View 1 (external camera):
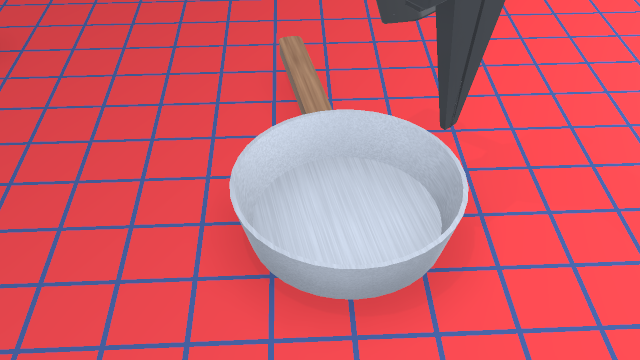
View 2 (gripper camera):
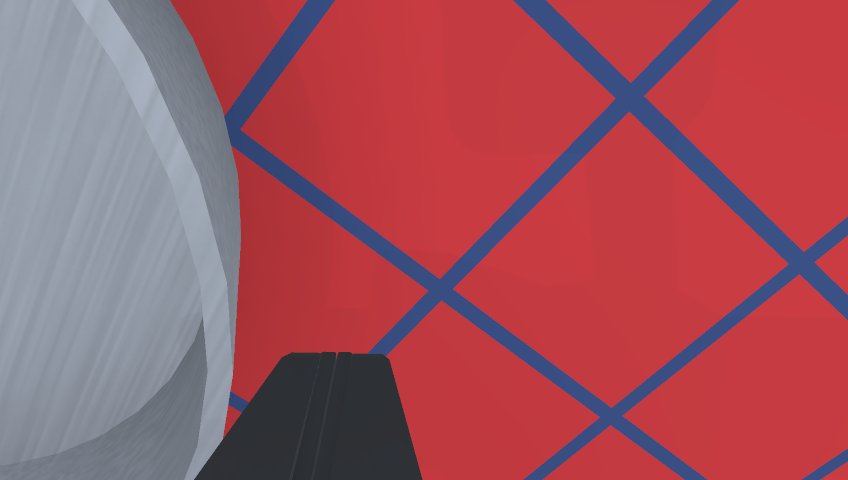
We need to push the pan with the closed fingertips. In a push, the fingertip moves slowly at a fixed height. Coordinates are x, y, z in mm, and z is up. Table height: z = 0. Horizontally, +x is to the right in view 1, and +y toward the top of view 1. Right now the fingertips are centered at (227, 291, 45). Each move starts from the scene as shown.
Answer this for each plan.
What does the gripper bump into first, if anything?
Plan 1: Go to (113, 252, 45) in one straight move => Nothing
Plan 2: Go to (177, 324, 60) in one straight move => Nothing
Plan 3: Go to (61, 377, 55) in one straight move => Nothing
